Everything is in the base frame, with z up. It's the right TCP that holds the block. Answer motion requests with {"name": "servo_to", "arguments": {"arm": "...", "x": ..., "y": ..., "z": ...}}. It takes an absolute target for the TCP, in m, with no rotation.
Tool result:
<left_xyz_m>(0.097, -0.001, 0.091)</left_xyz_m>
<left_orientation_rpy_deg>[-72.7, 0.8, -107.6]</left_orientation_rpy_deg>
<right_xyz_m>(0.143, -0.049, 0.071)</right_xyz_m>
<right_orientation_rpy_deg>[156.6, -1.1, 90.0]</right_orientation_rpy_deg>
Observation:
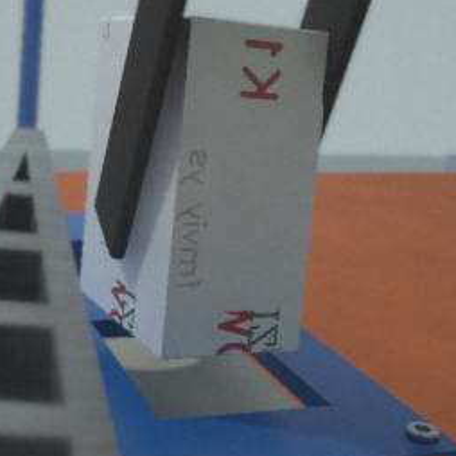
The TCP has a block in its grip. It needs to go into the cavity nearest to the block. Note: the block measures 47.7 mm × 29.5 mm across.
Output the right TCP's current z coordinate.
0.071

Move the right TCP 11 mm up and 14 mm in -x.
{"name": "servo_to", "arguments": {"arm": "right", "x": 0.129, "y": -0.049, "z": 0.082}}
